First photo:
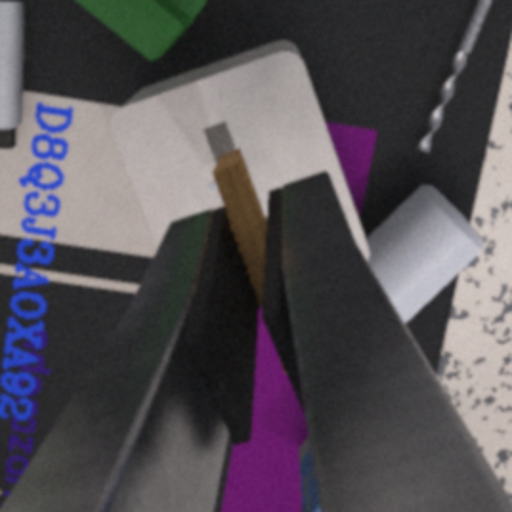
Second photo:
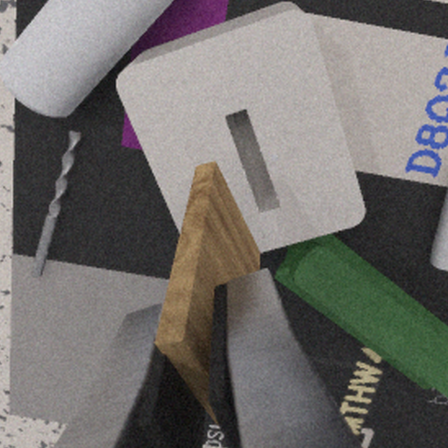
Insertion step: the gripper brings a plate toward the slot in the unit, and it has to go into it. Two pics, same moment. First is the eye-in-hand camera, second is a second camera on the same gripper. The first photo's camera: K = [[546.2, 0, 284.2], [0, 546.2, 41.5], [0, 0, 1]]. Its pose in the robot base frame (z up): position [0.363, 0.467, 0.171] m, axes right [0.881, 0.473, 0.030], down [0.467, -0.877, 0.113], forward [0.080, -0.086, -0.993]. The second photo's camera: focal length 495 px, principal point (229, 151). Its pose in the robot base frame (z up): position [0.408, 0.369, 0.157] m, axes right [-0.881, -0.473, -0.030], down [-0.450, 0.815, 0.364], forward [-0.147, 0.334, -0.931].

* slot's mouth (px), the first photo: (234, 178)
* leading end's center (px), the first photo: (253, 214)
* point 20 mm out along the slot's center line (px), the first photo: (229, 209)
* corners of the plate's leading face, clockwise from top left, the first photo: (220, 155), (239, 147), (287, 275), (267, 284)
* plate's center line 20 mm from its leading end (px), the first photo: (256, 232)
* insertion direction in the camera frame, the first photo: [-0.03, -0.11, 0.99]
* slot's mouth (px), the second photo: (253, 163)
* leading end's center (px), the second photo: (230, 211)
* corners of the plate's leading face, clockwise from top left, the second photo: (196, 165), (215, 160), (260, 251), (242, 255)
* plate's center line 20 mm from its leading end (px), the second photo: (221, 278)
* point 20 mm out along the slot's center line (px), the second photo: (254, 195)
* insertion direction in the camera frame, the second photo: [0.03, -0.36, 0.93]
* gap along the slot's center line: 26.1 mm
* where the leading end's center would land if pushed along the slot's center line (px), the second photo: (232, 167)
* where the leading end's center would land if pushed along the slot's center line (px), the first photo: (255, 173)
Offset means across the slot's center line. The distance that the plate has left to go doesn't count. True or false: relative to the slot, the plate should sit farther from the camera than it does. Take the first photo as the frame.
True
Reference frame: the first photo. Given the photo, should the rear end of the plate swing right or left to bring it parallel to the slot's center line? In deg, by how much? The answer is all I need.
1.6° left
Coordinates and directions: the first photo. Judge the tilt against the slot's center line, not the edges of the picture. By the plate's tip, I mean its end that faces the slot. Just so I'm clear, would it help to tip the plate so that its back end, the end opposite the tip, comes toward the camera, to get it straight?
No
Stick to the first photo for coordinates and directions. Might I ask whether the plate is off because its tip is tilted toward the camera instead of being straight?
No
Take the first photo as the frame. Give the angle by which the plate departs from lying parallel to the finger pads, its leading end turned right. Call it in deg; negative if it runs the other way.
-12.3
